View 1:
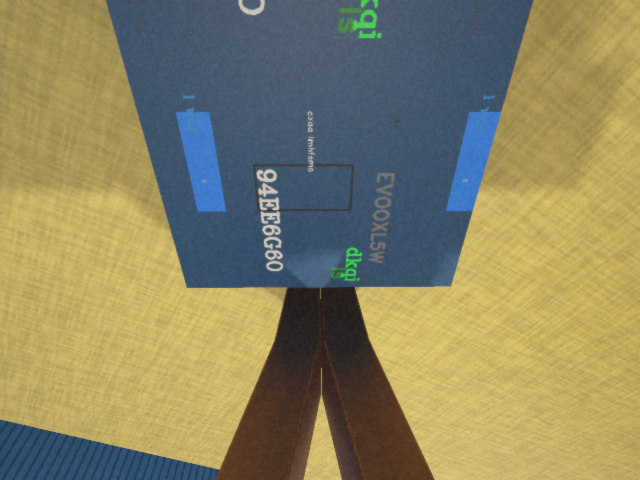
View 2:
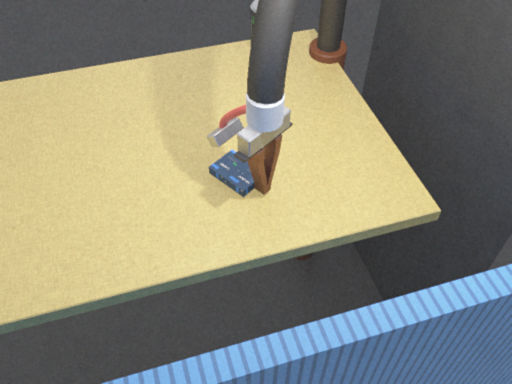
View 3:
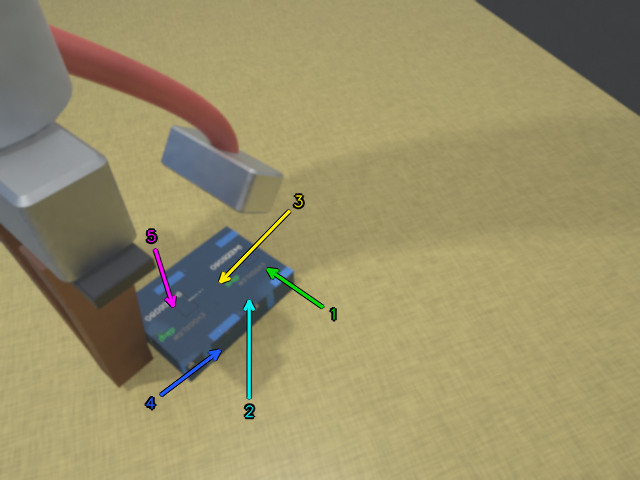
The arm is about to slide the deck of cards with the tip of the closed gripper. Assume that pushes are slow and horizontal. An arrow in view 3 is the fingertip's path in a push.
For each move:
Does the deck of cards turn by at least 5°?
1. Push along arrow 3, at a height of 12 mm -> No.
